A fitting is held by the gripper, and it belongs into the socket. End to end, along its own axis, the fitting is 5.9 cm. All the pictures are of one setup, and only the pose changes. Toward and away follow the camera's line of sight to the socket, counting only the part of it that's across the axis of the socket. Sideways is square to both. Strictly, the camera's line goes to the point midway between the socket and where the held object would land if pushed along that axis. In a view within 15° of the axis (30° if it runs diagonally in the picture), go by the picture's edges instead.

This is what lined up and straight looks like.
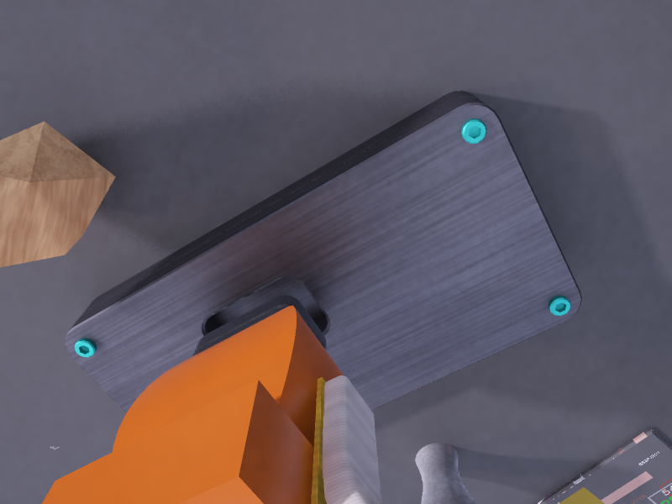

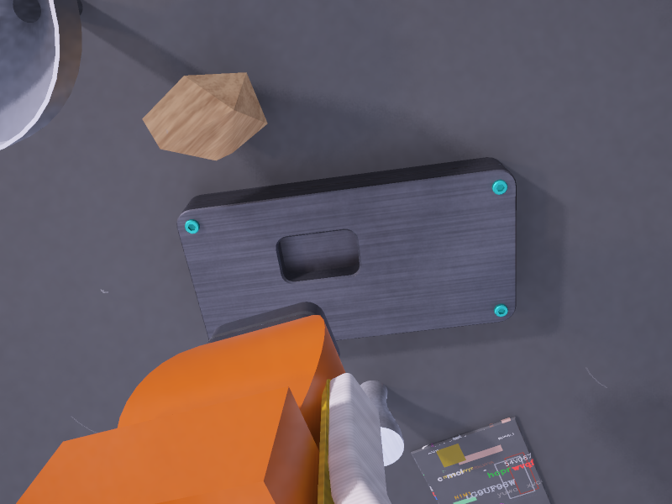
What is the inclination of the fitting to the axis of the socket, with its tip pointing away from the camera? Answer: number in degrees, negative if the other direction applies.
+1
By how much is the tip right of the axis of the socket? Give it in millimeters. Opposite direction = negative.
-8
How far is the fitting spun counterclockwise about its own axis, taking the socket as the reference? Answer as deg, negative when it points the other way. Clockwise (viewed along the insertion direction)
+12
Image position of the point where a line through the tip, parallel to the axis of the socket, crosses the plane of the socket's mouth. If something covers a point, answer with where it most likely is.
(296, 228)

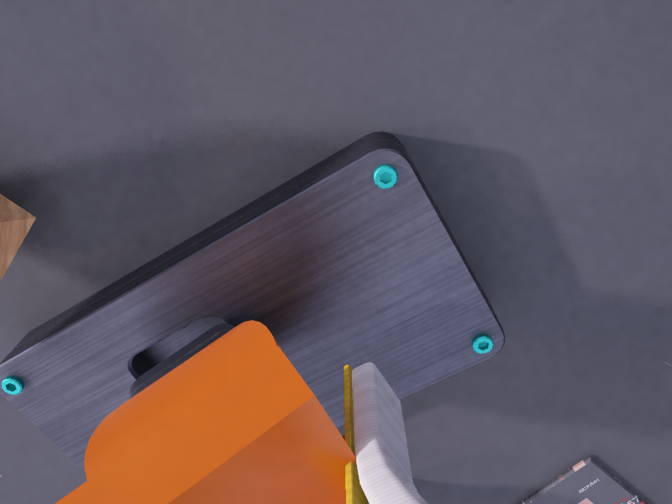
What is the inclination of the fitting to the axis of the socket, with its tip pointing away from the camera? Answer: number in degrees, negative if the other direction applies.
+19
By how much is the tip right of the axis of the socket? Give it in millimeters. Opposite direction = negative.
+2
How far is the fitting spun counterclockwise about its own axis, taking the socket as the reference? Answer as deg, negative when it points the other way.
-4
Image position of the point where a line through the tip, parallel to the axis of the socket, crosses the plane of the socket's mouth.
(202, 362)

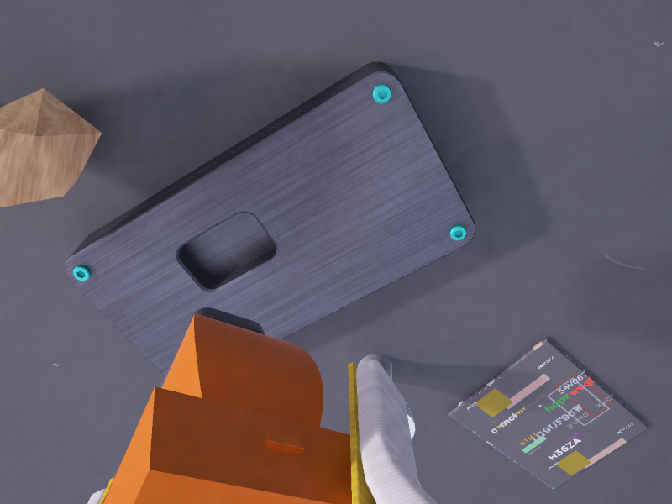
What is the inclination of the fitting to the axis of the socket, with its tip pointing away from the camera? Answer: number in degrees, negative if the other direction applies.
+12
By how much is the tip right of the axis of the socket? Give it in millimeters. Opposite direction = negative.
+3
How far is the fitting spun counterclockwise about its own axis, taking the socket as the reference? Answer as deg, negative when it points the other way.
+32
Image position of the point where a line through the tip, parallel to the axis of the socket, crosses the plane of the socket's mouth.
(235, 265)

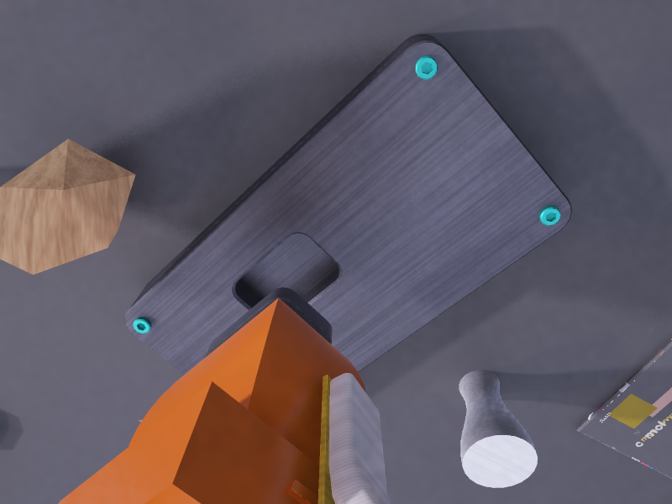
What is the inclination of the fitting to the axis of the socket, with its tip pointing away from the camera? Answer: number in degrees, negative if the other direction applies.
0
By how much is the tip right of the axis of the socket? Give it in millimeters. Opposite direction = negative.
0
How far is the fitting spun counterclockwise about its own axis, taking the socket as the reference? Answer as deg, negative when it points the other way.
0
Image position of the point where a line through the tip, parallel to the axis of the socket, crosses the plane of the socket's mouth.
(285, 281)

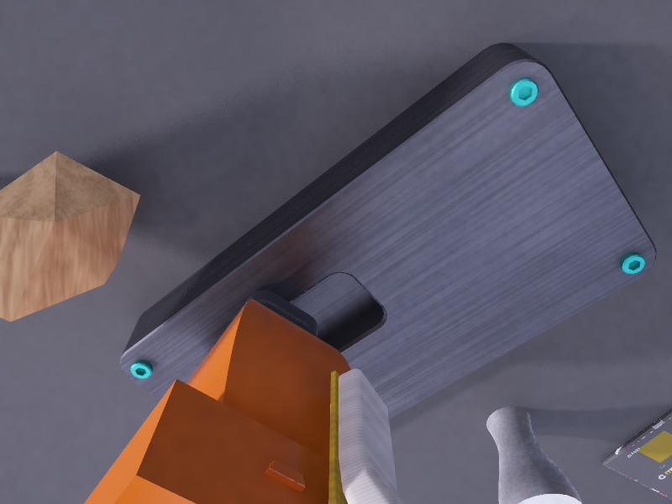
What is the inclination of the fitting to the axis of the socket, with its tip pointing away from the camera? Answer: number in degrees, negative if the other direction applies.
+6
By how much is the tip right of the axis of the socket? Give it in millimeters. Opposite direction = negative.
-13
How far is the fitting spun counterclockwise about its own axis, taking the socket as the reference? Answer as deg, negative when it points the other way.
+15
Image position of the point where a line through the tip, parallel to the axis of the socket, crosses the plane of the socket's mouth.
(260, 338)
